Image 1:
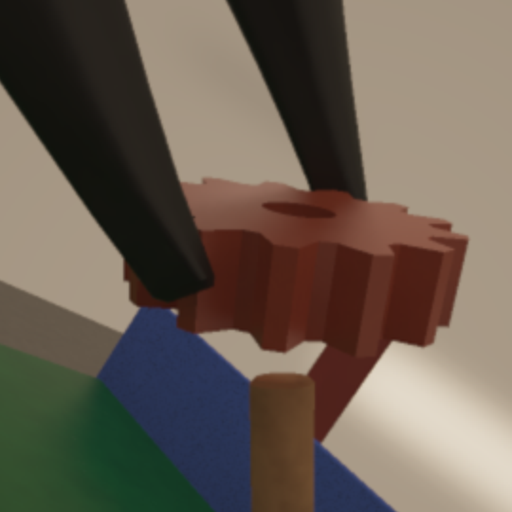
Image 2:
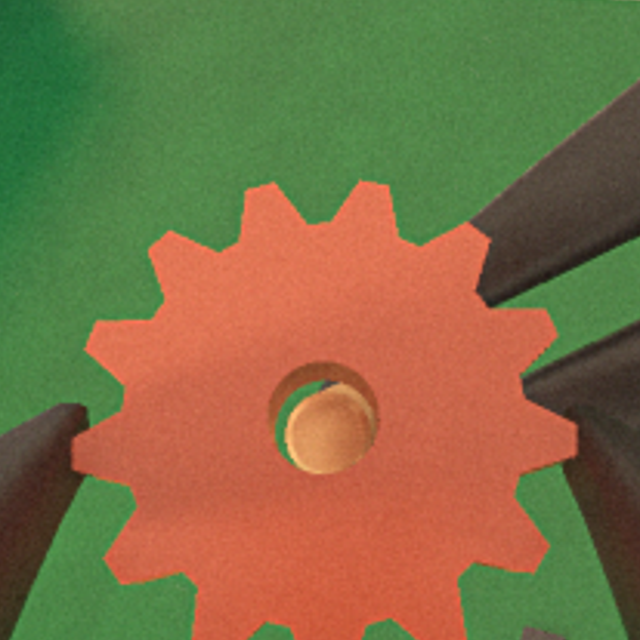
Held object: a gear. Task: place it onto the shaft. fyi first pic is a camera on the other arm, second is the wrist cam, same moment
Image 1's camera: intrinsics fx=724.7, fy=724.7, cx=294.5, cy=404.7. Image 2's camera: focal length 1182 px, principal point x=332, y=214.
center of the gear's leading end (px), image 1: x=288, y=295
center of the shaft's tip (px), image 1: x=281, y=377
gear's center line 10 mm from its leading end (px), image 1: x=295, y=238
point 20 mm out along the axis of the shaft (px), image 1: x=281, y=264
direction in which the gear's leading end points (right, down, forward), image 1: [-0.13, 0.90, 0.42]
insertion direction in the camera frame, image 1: [0.00, 0.97, 0.22]
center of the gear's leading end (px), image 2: x=325, y=430
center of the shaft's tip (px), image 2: x=327, y=436
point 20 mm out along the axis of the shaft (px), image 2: x=302, y=454
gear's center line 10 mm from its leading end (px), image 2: x=324, y=421
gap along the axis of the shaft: 14.8 mm
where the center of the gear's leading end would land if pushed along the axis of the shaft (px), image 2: x=342, y=419
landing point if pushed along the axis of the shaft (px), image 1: x=288, y=380
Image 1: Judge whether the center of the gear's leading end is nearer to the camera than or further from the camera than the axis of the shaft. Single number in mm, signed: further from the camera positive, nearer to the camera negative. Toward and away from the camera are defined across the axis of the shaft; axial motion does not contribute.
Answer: -2.8
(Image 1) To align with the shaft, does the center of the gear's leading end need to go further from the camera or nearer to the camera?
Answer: further
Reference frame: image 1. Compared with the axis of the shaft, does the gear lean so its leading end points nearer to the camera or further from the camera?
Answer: further
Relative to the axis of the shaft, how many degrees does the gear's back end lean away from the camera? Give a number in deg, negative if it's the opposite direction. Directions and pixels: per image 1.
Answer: -12
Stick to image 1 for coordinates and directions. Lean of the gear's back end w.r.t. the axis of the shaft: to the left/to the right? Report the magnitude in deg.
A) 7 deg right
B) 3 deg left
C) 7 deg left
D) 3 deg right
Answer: A
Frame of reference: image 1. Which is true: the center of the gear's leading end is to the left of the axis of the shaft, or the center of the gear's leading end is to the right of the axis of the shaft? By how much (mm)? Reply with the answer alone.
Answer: right, 1.1 mm
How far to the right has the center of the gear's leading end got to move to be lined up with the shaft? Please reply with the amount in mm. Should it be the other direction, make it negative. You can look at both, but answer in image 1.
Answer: -1.1
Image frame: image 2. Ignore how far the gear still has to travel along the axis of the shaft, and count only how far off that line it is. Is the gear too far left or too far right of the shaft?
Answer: right
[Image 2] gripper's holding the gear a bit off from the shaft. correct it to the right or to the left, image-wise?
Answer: to the left
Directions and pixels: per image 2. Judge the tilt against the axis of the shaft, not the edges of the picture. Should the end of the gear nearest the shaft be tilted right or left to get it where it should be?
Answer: right
